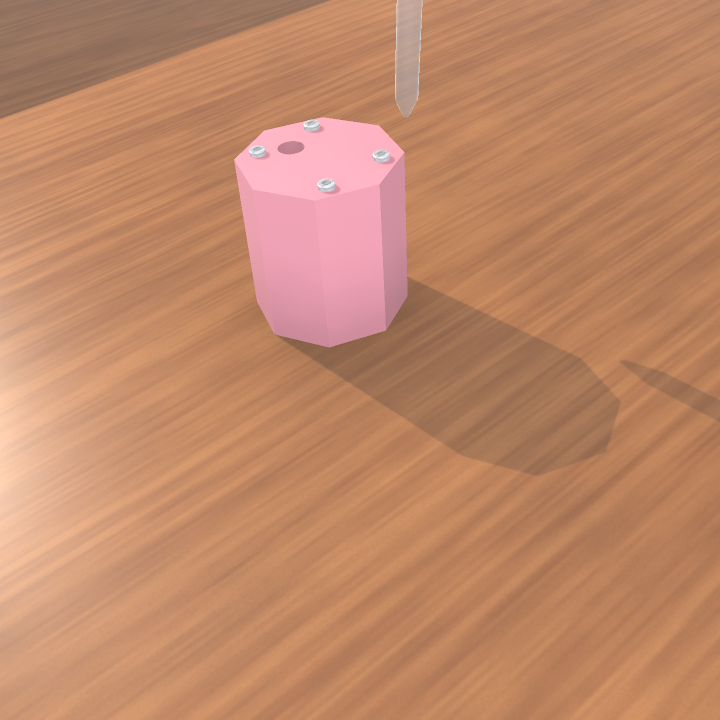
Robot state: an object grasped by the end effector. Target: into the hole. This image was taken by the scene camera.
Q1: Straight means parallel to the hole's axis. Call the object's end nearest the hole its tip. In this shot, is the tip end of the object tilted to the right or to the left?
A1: It's tilted to the left.
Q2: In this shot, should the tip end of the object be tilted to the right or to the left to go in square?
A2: It should be tilted to the right.
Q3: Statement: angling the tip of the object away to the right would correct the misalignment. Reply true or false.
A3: true
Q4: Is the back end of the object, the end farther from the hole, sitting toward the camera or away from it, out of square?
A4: Toward the camera
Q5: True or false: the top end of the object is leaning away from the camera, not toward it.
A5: False
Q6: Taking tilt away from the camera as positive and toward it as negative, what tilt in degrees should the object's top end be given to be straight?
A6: +11°
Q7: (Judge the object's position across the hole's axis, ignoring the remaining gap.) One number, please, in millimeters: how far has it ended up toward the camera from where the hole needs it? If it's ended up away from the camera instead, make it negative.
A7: -12.7 mm
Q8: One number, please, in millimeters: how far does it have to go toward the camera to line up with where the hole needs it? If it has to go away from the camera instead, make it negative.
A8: +12.7 mm
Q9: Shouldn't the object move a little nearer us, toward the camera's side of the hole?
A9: Yes
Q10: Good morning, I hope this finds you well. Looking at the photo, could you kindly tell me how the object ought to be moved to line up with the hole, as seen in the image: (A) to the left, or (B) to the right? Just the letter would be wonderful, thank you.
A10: A
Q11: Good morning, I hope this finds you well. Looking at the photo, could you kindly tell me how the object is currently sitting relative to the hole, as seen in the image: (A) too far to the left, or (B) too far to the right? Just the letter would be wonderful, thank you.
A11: B
